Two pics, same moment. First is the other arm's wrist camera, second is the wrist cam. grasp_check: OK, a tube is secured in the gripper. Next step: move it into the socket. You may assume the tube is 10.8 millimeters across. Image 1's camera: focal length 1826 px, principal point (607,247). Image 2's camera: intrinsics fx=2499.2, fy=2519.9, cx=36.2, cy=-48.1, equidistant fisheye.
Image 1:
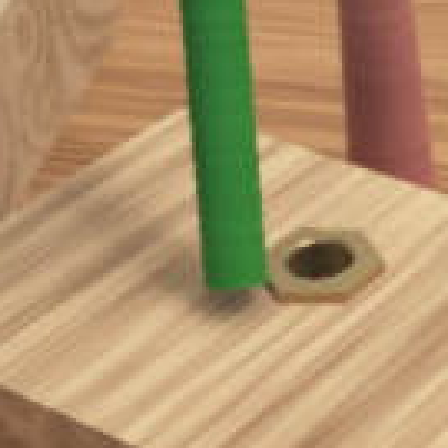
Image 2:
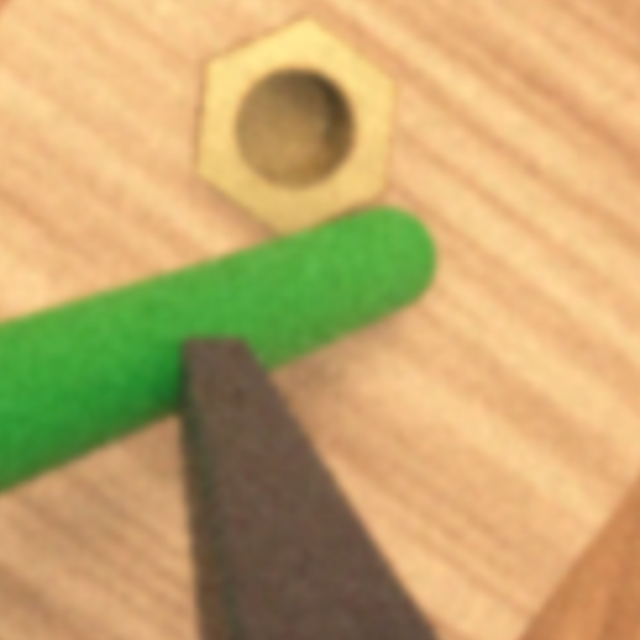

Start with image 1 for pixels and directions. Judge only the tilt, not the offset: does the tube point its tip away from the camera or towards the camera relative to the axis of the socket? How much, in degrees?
towards, 22°

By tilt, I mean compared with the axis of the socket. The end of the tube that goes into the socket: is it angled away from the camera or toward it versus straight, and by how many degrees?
Toward the camera, 22°

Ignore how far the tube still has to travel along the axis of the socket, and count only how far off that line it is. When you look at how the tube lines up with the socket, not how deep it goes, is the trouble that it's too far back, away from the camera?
No

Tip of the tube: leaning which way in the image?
Left

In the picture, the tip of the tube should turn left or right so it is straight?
right

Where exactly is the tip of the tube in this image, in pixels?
(236,282)

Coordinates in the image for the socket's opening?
(319,258)

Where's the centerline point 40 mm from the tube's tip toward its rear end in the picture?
(216,50)

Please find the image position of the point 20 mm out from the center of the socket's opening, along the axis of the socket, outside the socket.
(306,162)

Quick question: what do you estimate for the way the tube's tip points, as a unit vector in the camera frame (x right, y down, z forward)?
[0.04, 0.98, 0.20]

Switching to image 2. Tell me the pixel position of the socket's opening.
(296,127)

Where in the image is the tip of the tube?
(388,258)

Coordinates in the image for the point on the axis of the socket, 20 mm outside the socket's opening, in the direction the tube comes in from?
(317,139)

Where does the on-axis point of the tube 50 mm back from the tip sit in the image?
(234,318)

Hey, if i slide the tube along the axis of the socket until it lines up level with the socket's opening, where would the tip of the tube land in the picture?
(385,256)

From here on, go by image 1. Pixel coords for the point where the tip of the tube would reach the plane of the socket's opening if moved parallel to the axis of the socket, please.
(238,293)

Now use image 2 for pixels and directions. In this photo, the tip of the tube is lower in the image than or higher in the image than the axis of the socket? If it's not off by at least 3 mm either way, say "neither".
lower

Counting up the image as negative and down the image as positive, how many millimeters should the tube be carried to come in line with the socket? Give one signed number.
-13 mm
